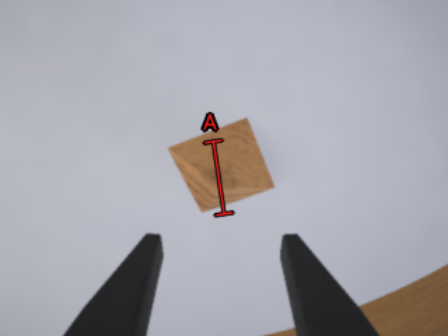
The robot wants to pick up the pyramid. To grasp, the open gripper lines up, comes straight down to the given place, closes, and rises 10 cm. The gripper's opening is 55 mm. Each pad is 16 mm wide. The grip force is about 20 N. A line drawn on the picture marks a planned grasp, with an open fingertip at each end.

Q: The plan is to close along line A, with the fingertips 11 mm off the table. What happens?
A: It slips out of the fingers as they lift.
